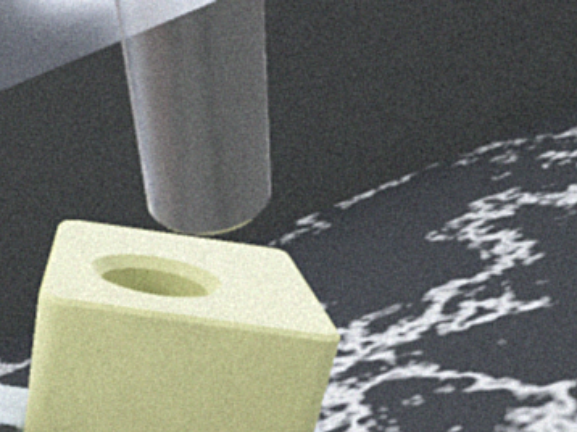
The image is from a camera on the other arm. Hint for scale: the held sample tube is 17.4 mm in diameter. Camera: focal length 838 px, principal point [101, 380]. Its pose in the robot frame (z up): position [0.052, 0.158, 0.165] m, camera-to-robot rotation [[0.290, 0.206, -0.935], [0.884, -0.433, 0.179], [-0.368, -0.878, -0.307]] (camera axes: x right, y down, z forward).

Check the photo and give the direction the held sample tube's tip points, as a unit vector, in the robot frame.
[-0.47, -0.02, -0.88]
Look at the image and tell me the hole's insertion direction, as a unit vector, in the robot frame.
[-0.24, -0.44, -0.87]
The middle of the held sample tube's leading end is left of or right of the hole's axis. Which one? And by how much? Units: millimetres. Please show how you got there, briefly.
Tip at [209, 201], hole at [156, 274]
Gap along the axis ≈ 17.6 mm
Pushed straight in, it lands at [187, 316]
Its miss has a component of 37.5 px right
Scale that way ≈ 6.18 px/mm
Offset = 37.5 / 6.18 = 6.1 mm
Answer: 6.1 mm right
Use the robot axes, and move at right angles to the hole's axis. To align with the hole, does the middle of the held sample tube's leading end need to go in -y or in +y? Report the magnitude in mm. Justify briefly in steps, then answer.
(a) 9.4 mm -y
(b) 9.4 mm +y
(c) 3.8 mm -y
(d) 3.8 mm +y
Move right ≈ -6.1 mm, along [0.38, 0.78, -0.50]
Move away from the camera ≈ 19.0 mm, along [-0.89, 0.45, 0.02]
y: -6.1 × 0.78 + 19.0 × 0.45 = 3.8 mm
Answer: d
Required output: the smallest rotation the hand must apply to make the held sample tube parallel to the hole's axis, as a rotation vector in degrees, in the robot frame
[-22, -11, 12]
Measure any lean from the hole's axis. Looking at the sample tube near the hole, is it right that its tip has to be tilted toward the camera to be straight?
Yes
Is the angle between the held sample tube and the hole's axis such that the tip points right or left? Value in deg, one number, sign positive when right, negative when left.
14
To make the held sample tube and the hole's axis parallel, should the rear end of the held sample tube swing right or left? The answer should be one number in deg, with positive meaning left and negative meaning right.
-14
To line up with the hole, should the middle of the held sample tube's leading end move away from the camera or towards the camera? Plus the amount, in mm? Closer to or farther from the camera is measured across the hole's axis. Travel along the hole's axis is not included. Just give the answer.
19.0 mm away
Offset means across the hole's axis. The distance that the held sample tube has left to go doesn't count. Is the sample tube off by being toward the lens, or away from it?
Toward the lens, 19.0 mm.
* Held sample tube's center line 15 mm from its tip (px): [199, 105]
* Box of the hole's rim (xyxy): [102, 257, 210, 293]
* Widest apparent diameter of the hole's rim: 109 px
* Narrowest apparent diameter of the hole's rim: 32 px
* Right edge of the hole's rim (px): [210, 283]
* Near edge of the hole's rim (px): [152, 290]
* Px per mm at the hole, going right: 5.8
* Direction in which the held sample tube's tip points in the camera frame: [0.17, 0.69, 0.70]
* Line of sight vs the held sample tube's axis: 56 degrees
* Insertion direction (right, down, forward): [-0.14, 0.90, 0.41]
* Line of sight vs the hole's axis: 73 degrees
